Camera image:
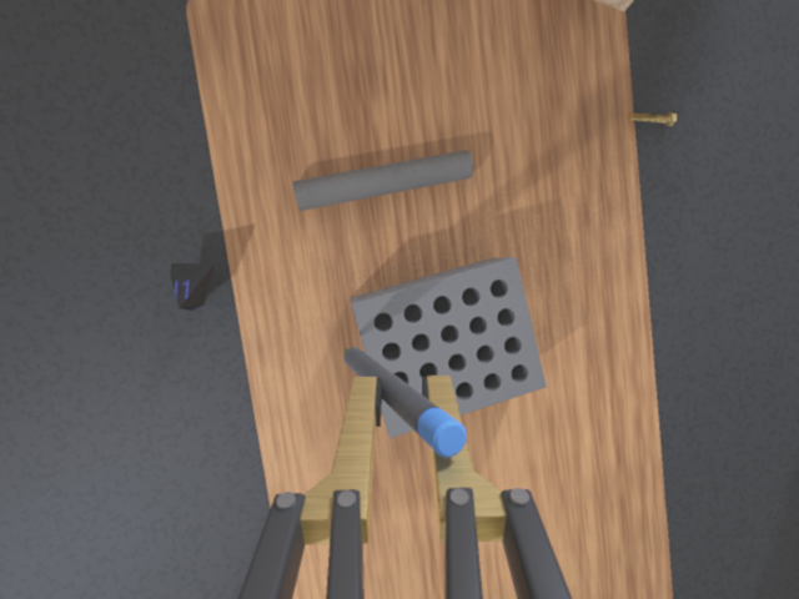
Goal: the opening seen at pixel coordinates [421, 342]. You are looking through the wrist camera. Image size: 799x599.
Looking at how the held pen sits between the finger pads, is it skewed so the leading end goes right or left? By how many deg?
20 degrees left
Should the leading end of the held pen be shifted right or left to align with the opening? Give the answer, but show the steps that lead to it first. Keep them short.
Leading end at [344, 349], opening at [421, 342]
Gap along the axis ≈ 4.0 mm
Pushed straight in, it lands at [344, 347]
Its miss has a component of 76.6 px left
Scale that way ≈ 1.75 px/mm
Offset = 76.6 / 1.75 = 43.8 mm
Answer: Right
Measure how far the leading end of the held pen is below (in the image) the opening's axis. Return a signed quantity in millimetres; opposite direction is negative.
+1.5
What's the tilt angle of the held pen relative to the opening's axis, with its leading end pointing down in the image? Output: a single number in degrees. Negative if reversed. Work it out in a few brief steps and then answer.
Leading end at [344, 349]
50 mm back along its center line: [369, 370]
If it were straight, that would be at [346, 372]
The difference has a component of 0.4 px up in the image
At about 2.24 px/mm, that's 0.4 / 2.24 = 0.2 mm
Its tail end leans asin(0.2 / 50) = 0° that way
Answer: 0
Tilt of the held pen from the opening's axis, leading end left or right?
Left
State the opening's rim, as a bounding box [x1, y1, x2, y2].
[411, 333, 430, 352]
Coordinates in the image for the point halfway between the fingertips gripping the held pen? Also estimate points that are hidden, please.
[401, 386]
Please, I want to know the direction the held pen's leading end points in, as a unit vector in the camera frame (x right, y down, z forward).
[-0.35, -0.06, 0.93]
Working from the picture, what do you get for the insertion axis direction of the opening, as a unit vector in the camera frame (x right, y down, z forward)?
[-0.16, -0.07, 0.99]
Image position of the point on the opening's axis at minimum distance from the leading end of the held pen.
[422, 344]
